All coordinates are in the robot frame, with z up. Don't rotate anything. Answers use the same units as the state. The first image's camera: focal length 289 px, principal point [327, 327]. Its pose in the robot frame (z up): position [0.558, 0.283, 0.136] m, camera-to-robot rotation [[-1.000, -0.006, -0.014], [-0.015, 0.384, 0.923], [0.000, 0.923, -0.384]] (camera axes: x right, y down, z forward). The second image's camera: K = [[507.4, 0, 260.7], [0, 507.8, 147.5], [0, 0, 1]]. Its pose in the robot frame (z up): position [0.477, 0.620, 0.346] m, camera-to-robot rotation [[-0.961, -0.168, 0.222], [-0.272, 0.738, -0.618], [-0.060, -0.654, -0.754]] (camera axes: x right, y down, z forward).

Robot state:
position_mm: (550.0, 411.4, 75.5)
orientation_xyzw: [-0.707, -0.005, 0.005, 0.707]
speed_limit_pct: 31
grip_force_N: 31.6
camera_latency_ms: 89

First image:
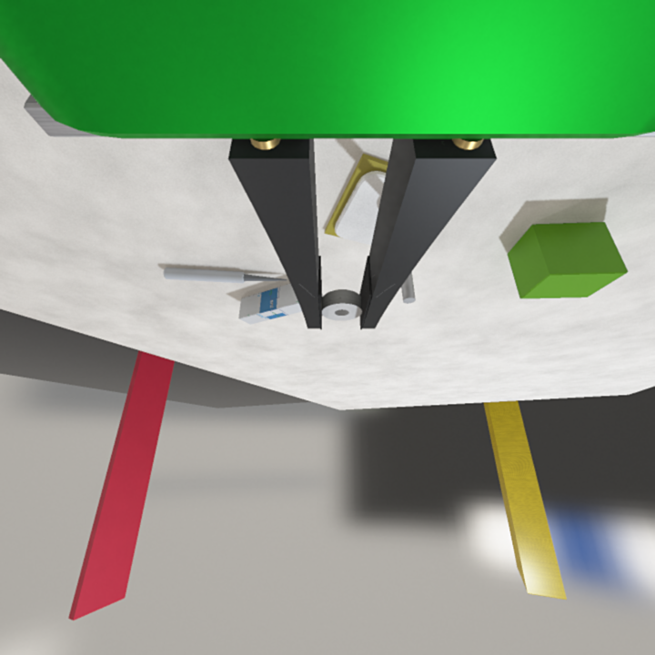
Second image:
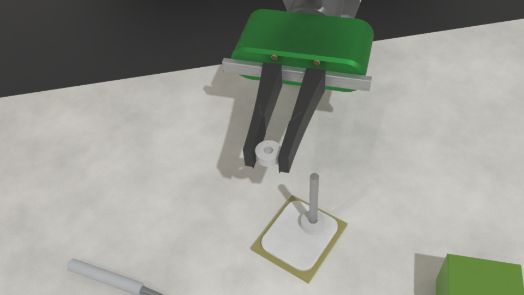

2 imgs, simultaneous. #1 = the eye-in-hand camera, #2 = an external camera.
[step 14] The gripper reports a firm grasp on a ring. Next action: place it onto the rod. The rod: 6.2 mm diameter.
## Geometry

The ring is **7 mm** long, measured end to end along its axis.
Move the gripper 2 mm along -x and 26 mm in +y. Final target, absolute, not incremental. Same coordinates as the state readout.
(548.0, 437.4, 75.5)

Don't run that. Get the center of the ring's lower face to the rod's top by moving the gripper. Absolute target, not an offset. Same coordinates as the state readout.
(515.8, 418.8, 72.4)
